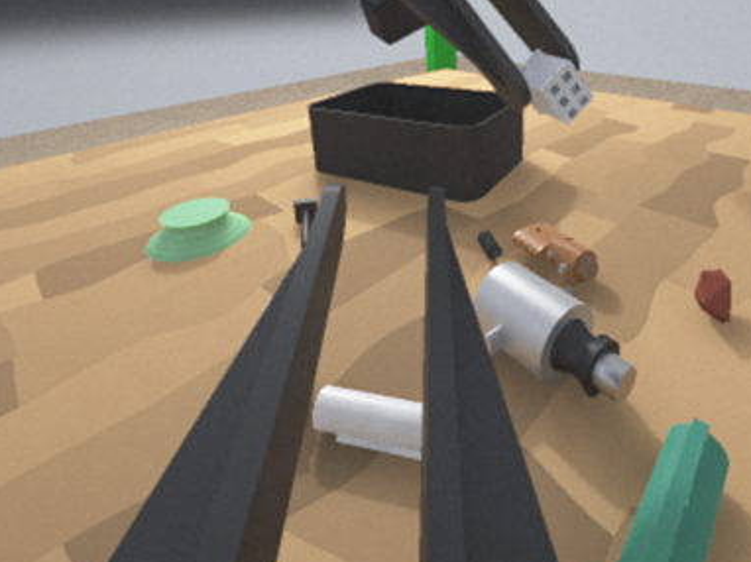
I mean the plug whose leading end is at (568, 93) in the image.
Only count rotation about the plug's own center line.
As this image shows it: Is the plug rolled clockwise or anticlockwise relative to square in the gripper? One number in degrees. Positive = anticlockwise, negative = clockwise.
+16
